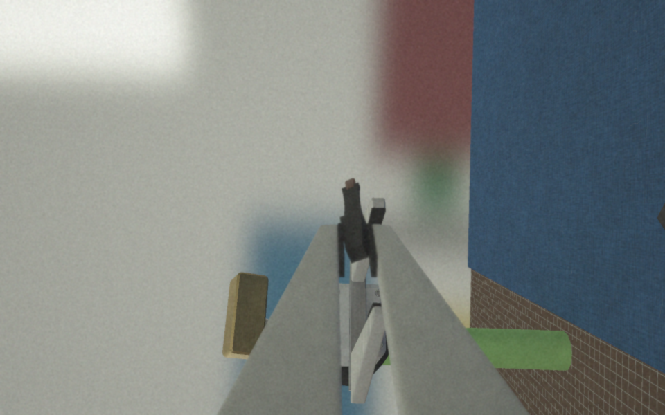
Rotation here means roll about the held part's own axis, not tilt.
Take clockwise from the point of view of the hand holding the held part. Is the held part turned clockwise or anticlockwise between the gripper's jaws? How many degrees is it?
anticlockwise, 22°

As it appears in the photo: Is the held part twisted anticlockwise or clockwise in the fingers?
anticlockwise
